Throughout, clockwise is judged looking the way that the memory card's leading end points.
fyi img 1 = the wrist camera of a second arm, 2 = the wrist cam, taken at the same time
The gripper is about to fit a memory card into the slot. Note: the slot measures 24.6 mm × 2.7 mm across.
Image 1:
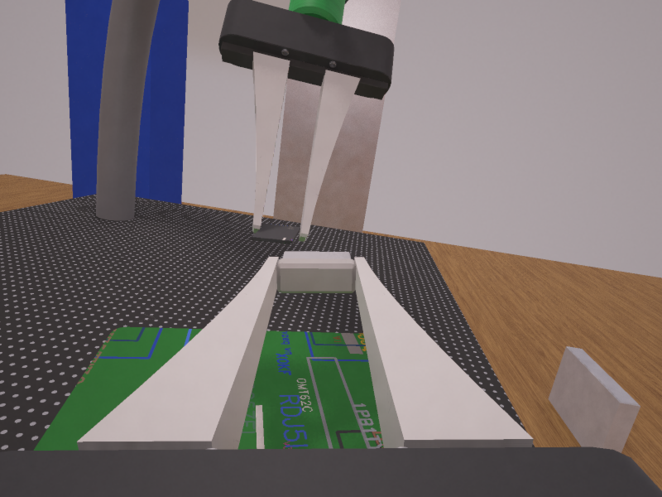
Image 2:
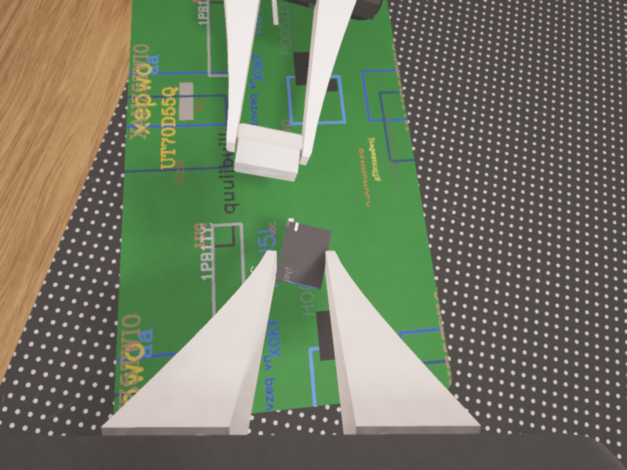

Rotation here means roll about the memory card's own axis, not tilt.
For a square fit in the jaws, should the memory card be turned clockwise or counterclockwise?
Counterclockwise
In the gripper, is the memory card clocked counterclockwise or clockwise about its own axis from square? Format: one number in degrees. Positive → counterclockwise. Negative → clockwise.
-8
